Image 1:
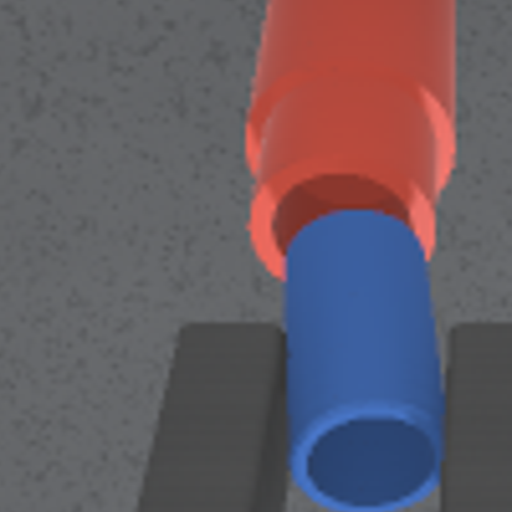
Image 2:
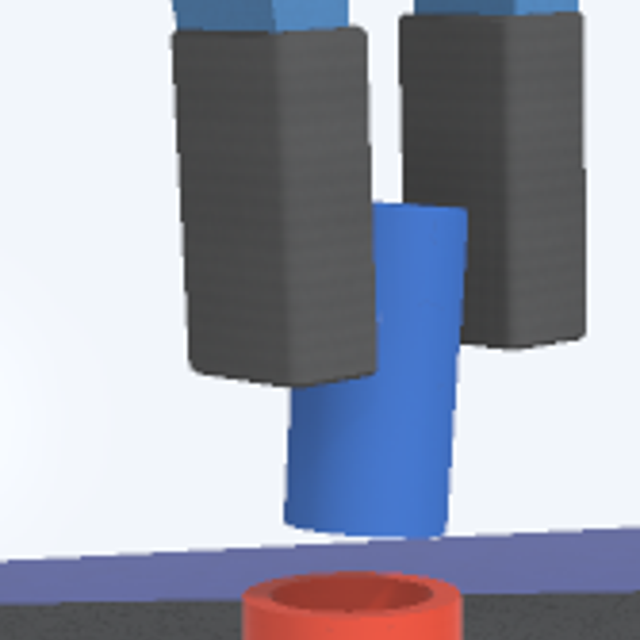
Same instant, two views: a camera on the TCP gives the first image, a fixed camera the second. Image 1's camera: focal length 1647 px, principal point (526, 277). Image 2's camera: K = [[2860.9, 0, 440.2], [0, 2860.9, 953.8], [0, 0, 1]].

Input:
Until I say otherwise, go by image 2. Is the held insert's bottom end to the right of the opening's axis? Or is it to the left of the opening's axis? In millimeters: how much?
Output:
1.3 mm right
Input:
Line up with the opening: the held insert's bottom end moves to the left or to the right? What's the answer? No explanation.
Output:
Left
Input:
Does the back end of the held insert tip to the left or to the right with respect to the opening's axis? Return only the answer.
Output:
Right
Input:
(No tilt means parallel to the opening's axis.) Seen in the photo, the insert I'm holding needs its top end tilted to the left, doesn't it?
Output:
Yes
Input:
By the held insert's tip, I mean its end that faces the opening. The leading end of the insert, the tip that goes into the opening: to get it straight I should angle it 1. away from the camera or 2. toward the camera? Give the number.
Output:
1
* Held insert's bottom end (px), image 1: (355, 266)
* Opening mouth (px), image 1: (342, 230)
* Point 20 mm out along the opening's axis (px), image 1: (331, 355)
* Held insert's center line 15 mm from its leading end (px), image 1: (363, 361)
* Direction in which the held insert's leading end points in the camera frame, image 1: [-0.13, -0.63, 0.76]
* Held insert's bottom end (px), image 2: (365, 527)
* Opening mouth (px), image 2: (351, 594)
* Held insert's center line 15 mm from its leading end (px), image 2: (375, 360)
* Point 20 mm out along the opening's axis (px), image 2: (348, 374)
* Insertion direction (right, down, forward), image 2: [0.00, 0.94, 0.33]
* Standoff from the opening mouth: 6.0 mm
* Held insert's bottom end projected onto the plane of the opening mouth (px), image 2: (365, 591)
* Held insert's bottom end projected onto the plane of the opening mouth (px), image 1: (357, 231)
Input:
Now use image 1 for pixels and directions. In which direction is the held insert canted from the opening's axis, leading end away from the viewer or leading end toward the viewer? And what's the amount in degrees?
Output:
1.0° away
